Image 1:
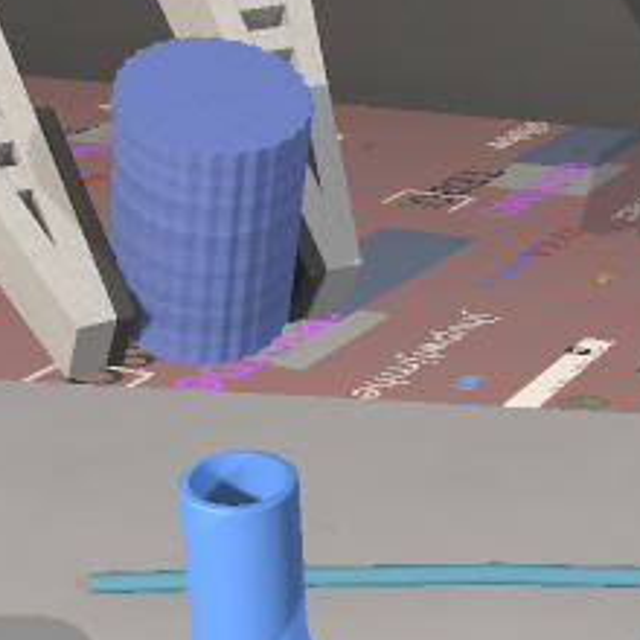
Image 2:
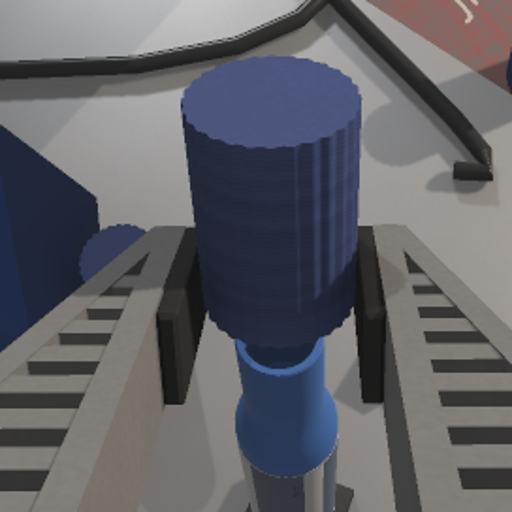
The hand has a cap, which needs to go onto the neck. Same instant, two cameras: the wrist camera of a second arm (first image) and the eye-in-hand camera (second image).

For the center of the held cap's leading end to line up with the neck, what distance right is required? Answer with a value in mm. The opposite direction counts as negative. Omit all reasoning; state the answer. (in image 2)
-0.4
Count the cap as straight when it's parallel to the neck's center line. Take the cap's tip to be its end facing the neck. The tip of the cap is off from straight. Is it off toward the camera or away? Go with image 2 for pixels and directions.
toward
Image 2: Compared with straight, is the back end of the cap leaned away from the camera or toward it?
Away from the camera
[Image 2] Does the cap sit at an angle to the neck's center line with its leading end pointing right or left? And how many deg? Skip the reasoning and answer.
Left, 1 degree
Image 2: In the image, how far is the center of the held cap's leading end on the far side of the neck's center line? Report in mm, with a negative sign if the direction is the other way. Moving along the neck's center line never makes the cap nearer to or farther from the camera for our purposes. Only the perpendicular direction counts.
-4.7
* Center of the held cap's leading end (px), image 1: (200, 303)
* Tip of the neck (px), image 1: (238, 479)
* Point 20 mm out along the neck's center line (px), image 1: (225, 310)
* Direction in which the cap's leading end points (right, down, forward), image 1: [-0.19, 0.69, 0.70]
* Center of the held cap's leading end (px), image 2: (279, 295)
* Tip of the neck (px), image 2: (279, 335)
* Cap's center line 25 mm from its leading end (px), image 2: (271, 109)
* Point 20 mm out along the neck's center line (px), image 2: (273, 258)
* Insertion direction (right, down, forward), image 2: [0.00, 0.46, 0.89]
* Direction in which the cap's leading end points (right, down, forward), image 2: [0.01, 0.71, 0.70]
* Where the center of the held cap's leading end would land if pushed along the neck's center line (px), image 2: (285, 365)
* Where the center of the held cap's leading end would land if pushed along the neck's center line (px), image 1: (213, 461)
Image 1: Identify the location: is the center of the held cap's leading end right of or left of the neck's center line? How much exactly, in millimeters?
Left, 2.4 mm
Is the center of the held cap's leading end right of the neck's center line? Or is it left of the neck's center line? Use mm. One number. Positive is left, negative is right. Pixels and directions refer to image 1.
2.4
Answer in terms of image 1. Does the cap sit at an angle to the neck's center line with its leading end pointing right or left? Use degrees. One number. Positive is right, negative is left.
-6
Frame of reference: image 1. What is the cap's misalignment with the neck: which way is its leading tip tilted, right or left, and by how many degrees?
Left, 6 degrees
